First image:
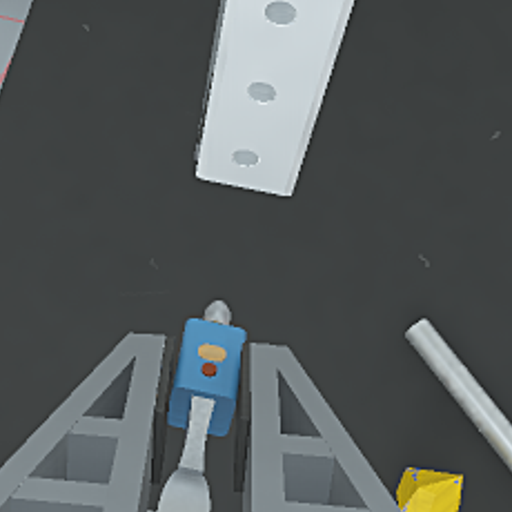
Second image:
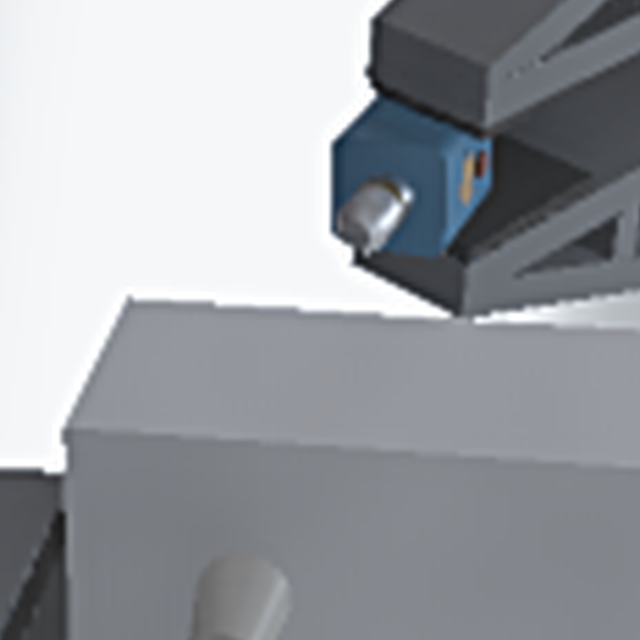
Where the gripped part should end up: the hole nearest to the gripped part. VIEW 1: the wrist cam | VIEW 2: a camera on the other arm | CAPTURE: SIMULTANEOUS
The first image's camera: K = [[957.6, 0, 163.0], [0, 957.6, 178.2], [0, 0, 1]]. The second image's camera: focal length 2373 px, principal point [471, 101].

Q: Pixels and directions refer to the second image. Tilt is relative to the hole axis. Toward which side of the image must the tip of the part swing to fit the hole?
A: Right

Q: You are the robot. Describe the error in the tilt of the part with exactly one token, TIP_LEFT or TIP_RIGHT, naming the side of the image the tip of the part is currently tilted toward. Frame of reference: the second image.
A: TIP_LEFT
